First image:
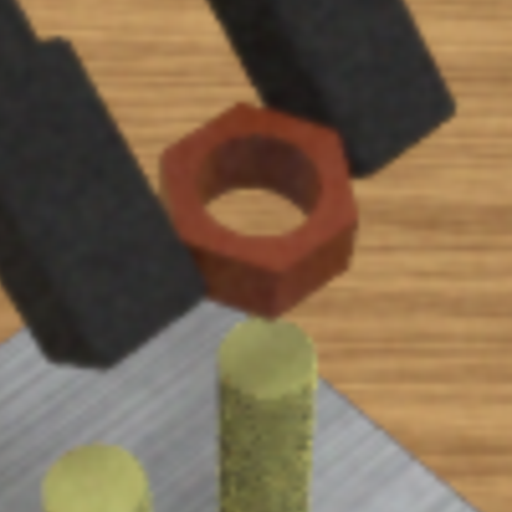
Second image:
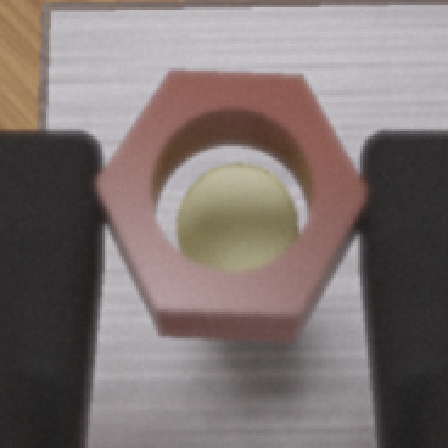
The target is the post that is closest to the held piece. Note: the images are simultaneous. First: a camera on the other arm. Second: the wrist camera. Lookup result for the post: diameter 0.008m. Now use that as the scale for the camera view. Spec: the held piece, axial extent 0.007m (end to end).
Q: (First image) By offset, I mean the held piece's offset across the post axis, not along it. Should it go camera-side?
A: Yes.
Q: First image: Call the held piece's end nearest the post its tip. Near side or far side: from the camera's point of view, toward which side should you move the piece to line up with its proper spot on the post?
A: Near side
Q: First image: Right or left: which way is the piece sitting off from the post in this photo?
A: left
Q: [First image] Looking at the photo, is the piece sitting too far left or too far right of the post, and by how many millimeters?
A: Too far left, 1 mm
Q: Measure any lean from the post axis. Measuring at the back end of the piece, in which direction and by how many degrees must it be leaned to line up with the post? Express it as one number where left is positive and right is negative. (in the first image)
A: +3.3°
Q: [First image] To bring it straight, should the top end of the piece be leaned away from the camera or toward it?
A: Lean it 5.7 degrees away from the camera.
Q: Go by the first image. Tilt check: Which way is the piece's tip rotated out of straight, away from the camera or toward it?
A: The tip is rotated 5.7° away from the camera.
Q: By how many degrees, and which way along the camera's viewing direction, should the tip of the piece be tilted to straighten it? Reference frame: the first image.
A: 5.7° toward the camera
